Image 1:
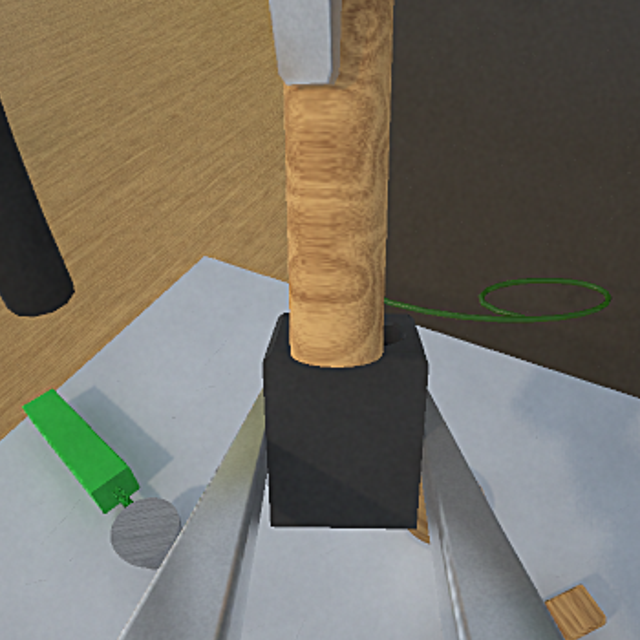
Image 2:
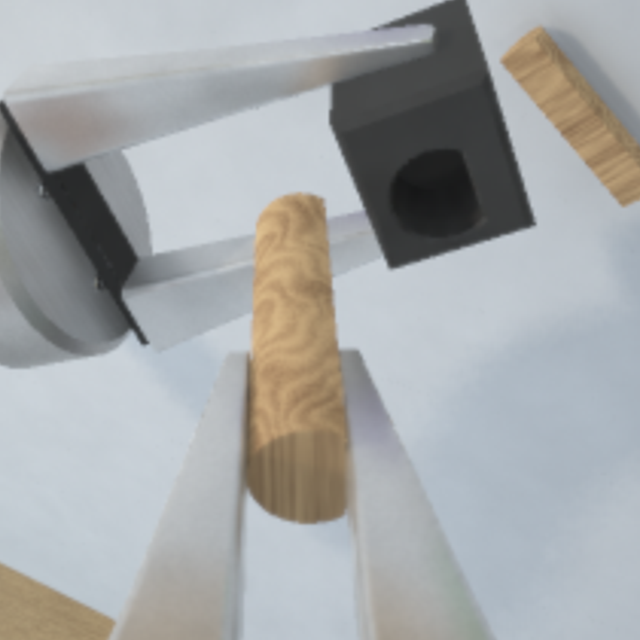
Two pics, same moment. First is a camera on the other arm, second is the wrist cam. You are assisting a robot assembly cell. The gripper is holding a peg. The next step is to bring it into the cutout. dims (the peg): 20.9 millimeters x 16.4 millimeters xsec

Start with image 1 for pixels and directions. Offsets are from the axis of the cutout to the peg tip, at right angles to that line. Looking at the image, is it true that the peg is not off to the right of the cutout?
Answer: Yes

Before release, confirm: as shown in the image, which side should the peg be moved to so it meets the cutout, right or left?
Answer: Right

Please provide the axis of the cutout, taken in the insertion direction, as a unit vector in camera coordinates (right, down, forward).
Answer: [0.00, 0.92, 0.40]

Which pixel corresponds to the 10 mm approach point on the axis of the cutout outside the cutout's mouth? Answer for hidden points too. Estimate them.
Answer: (362, 297)

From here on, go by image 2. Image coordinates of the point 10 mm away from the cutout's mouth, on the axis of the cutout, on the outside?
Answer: (445, 217)

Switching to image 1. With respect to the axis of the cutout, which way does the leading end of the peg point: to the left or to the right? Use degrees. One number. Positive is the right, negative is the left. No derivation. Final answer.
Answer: 0.2

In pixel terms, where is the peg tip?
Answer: (336, 351)

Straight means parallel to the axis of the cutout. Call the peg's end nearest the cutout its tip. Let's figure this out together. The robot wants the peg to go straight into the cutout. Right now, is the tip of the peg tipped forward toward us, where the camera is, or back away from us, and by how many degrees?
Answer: Forward toward us, 3.9 degrees.

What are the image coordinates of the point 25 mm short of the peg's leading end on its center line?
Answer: (336, 239)

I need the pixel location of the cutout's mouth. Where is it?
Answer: (361, 331)

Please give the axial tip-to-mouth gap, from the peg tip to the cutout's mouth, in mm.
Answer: 7.1

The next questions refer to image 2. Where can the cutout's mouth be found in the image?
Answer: (442, 196)

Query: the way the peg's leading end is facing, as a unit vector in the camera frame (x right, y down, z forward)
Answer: [0.02, -0.55, 0.83]

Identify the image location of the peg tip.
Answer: (299, 232)

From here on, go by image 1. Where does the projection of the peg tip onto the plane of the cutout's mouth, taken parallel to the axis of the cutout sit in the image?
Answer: (336, 380)

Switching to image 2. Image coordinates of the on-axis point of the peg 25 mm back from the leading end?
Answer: (301, 288)

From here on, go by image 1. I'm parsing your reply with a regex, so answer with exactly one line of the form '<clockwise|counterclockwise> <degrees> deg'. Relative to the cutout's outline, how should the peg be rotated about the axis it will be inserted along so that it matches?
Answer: counterclockwise 20.8 deg

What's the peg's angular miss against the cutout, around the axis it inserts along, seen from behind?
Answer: 20.8 degrees clockwise

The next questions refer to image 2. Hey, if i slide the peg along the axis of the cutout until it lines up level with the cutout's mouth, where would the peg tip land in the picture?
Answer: (300, 217)

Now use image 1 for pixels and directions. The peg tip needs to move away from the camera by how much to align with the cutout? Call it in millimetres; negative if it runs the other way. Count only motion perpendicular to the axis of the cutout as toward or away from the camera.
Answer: 33.6
